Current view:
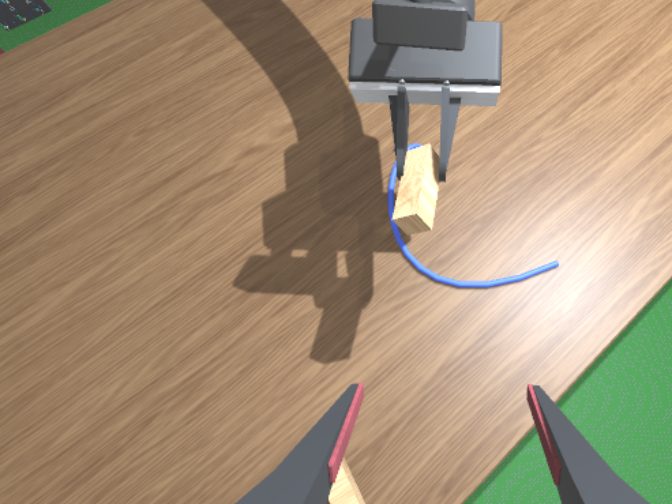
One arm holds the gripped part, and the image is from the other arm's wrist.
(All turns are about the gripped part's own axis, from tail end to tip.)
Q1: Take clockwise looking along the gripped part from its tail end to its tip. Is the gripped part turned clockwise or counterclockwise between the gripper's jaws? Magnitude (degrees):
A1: clockwise, 29 degrees
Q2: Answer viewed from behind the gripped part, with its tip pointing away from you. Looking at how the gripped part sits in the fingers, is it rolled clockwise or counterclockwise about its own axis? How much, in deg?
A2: clockwise, 29 degrees
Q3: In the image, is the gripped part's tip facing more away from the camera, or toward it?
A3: toward
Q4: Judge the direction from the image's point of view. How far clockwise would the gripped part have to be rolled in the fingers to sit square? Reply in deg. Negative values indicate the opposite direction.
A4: +29
